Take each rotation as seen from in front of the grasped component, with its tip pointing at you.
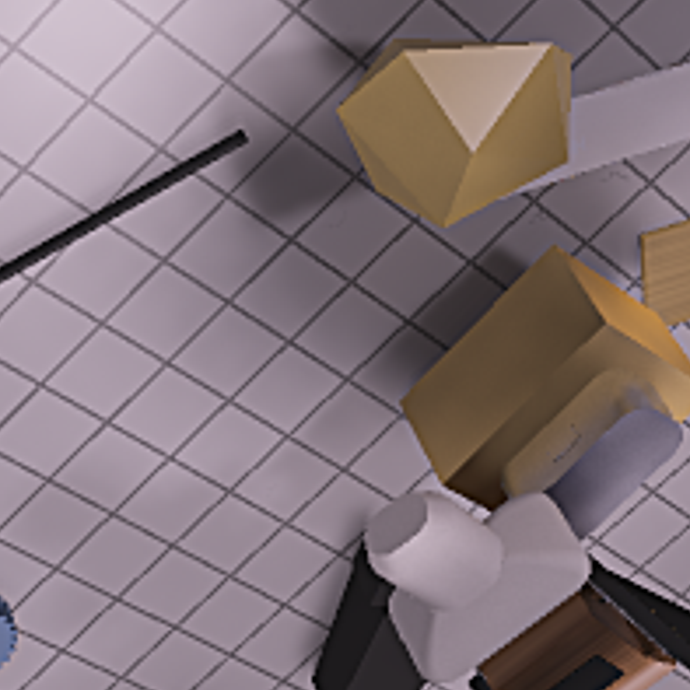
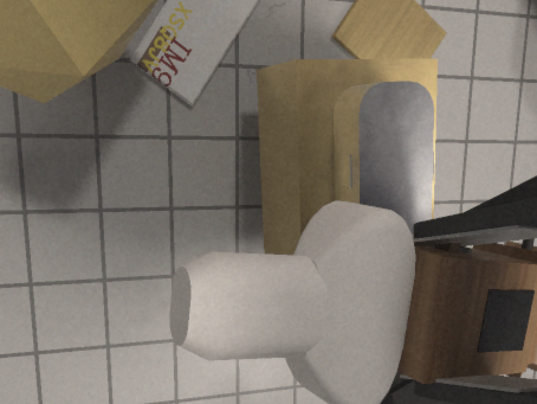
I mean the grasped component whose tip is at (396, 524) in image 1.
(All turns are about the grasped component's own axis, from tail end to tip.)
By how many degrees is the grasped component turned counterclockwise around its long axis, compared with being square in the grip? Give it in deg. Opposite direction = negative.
-14
